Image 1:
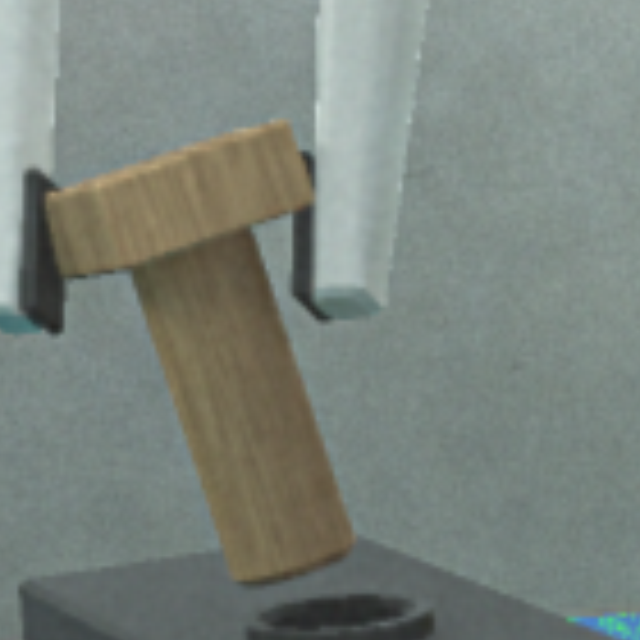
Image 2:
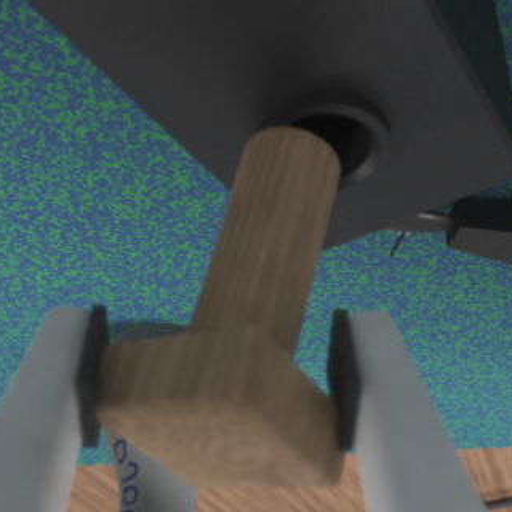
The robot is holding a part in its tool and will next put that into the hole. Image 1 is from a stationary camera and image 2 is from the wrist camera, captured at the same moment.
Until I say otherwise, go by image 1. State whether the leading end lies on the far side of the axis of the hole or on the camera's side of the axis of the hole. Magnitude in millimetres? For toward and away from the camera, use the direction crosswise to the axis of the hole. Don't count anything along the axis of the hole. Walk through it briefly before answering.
Image 1: leading end at (298, 570), hole at (336, 612)
Image 2: leading end at (293, 157), hole at (322, 155)
Let g be the gap along the axis, d the offset away from image 1's camera, and s the offset to the right in image 1
s ≈ -3.3 mm
In image 1 it looks 4.3 mm out along the axis: 0.98 g + 0.2 d = 4.3
In image 2 it looks 0.0 mm out along the axis: 0.74 g - 0.66 d - 0.08 s = 0.0
Solving: g = 3.5 mm, d = 4.3 mm
Answer: 4.3 mm to the far side
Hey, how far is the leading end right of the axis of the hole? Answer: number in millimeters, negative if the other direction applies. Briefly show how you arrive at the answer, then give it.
Leading end at (298, 570), hole at (336, 612)
Gap along the axis ≈ 3.5 mm
Pushed straight in, it lands at (301, 605)
Its miss has a component of 34.3 px left
Scale that way ≈ 10.32 px/mm
Offset = 34.3 / 10.32 = 3.3 mm
Answer: -3.3
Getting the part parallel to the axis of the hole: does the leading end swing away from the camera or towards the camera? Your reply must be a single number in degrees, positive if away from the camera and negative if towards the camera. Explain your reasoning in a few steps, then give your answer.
If it were straight, the part would be seen about 79° from end-on
It's seen about 83° from end-on
Its back end leans 83 - 79 = 4° away from the camera, so its leading end points towards the camera
Answer: 4
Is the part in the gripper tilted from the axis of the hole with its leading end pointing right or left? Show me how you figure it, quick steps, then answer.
Leading end at (298, 570)
30 mm back along its center line: (200, 279)
If it were straight, that would be at (269, 267)
The difference has a component of 70.2 px left
At about 10.28 px/mm, that's 70.2 / 10.28 = 6.8 mm
Its back end leans asin(6.8 / 30) = 13° that way, so its leading end points right
Answer: right
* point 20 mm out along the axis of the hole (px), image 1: (317, 408)
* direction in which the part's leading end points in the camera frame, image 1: [0.32, 0.95, -0.01]
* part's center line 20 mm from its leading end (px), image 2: (258, 281)
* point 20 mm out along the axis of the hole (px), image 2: (329, 277)
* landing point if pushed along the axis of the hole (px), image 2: (292, 137)
